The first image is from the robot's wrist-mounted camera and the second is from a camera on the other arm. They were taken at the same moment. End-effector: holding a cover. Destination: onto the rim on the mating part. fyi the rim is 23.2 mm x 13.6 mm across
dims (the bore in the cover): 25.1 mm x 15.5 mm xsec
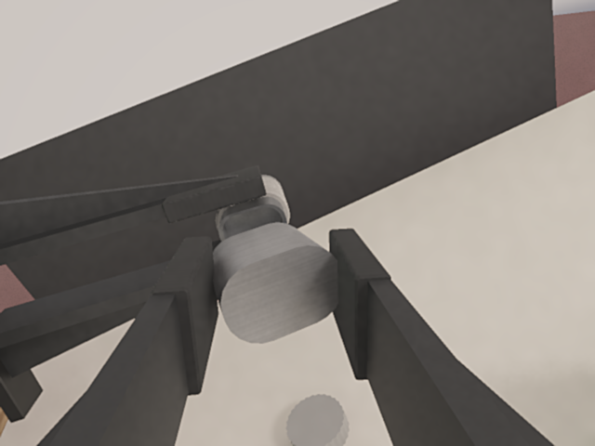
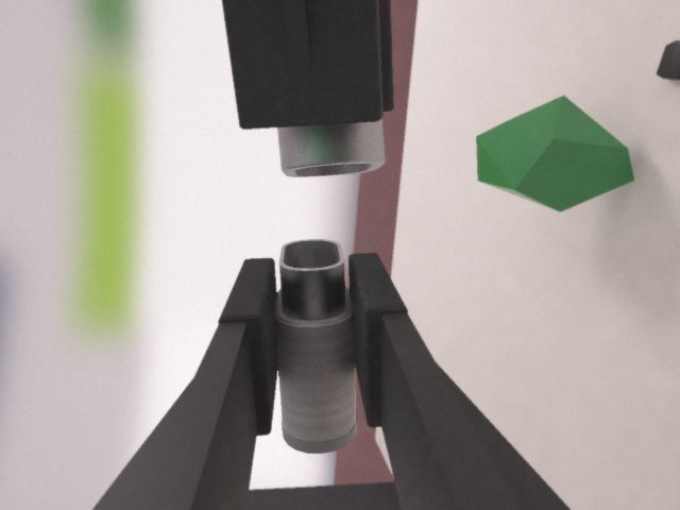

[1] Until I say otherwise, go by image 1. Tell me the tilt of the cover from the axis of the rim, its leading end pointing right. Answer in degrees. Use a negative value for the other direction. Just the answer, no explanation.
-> -11

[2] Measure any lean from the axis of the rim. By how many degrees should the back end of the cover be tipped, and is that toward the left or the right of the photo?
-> 11°, toward the left.

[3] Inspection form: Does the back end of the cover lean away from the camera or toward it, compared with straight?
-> The back end leans 5° toward the camera.

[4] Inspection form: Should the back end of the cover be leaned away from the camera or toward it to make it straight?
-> The back end should be leaned 5° away from the camera.

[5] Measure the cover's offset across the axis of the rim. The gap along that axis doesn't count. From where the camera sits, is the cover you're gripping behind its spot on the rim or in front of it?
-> Behind

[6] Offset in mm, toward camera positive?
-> -5 mm

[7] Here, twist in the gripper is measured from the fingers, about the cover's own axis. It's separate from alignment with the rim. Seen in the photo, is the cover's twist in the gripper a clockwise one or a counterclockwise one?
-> It's a counterclockwise twist.
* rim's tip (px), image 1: (253, 227)
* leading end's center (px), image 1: (259, 261)
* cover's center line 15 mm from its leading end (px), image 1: (271, 276)
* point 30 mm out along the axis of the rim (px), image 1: (254, 262)
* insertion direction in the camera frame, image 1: [-0.13, -0.31, 0.94]
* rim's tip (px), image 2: (311, 253)
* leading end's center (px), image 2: (332, 170)
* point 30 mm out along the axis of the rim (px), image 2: (304, 108)
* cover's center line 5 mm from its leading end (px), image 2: (330, 146)
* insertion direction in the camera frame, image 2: [0.02, 0.95, 0.31]
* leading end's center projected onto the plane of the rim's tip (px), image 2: (335, 251)
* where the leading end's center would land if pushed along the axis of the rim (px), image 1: (258, 241)
